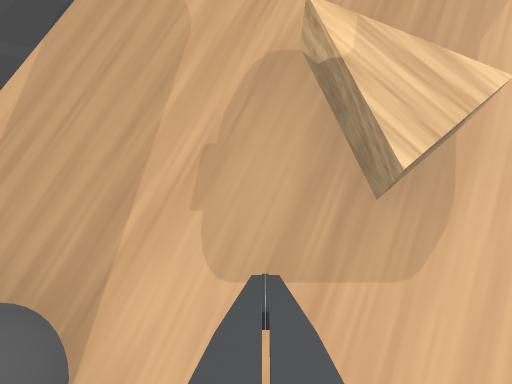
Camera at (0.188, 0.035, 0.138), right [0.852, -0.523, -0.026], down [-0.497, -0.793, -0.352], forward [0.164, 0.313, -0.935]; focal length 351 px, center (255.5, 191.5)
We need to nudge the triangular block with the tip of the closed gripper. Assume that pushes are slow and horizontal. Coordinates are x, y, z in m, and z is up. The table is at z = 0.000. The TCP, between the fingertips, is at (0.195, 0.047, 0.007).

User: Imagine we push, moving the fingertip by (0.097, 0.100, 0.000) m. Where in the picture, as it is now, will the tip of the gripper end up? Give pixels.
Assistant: (323, 1)

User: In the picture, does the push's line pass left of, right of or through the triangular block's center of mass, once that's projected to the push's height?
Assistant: Left of it

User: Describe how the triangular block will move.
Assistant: It slides, and turns clockwise by about 25° (seen from above).

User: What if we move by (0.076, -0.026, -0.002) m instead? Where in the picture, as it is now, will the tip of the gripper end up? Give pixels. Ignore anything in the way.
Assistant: (472, 234)
